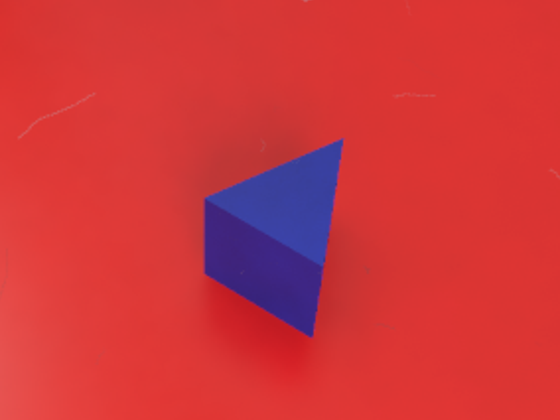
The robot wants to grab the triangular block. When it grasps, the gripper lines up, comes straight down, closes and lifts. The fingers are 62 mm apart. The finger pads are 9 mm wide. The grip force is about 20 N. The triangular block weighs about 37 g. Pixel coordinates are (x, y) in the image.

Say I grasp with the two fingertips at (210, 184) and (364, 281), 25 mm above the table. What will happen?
It's held firmly, and lifts cleanly.
